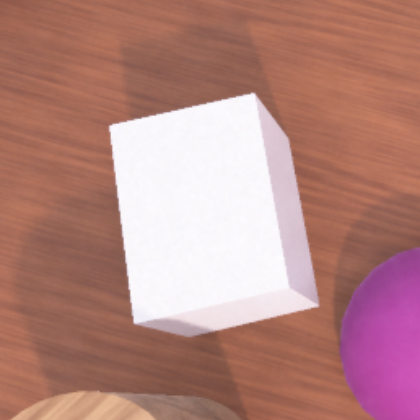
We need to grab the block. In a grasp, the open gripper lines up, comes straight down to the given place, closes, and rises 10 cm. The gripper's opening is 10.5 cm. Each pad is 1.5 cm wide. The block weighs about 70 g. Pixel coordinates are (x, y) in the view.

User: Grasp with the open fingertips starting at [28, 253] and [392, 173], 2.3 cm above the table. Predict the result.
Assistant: It's held firmly, and lifts cleanly.
